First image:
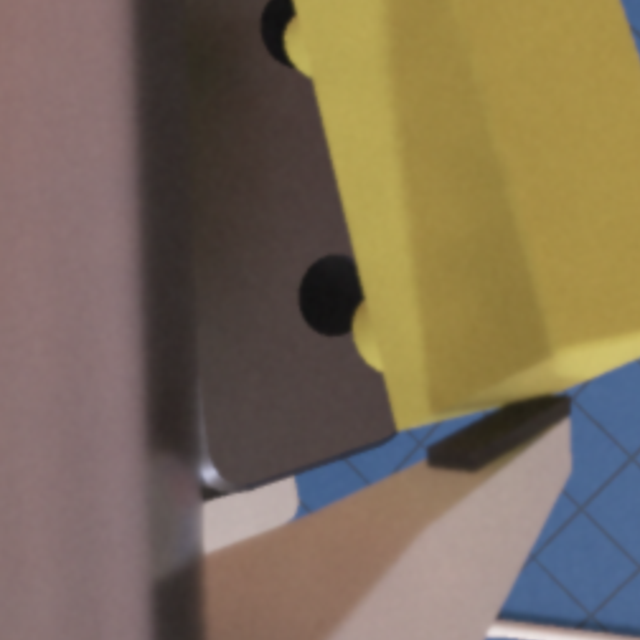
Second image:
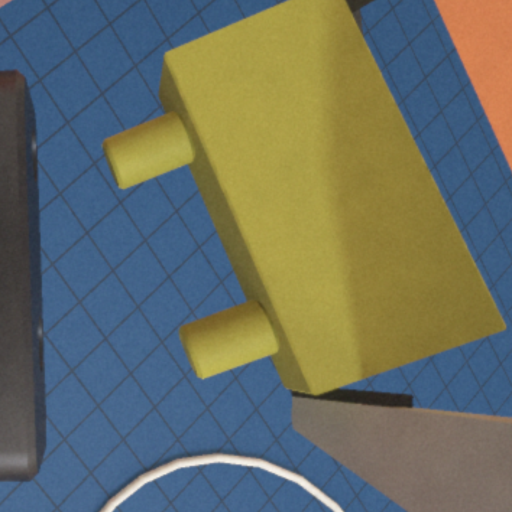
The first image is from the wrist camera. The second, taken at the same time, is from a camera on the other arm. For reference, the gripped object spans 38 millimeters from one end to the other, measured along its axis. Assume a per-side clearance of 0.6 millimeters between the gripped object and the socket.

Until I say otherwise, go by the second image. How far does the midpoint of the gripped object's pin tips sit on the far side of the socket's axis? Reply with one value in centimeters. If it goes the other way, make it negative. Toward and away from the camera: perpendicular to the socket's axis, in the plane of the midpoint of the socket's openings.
-0.56

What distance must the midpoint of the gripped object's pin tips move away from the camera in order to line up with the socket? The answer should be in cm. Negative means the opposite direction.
+0.56

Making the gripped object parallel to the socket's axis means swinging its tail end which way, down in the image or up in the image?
down

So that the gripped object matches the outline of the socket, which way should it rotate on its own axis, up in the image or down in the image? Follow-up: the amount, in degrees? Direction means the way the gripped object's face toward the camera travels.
down, 4°

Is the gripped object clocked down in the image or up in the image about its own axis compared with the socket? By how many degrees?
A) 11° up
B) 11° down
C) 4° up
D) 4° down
C

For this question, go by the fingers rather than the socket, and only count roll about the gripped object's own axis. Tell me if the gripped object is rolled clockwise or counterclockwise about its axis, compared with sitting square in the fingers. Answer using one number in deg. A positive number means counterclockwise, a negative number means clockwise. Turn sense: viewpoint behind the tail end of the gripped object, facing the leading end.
+1
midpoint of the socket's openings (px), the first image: (316, 161)
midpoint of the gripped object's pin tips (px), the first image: (353, 185)
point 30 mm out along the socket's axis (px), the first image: (461, 147)
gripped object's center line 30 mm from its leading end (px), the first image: (497, 62)
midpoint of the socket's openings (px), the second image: (37, 248)
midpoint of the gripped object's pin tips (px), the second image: (148, 257)
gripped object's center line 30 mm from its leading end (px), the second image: (339, 184)
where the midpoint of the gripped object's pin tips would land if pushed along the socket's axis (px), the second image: (35, 261)
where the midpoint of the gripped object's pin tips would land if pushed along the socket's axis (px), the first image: (277, 190)

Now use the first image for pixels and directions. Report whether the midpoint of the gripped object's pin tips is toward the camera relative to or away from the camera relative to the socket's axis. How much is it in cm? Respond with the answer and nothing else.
toward, 0.52 cm

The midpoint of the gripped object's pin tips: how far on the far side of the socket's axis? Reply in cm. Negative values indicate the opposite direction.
-0.52
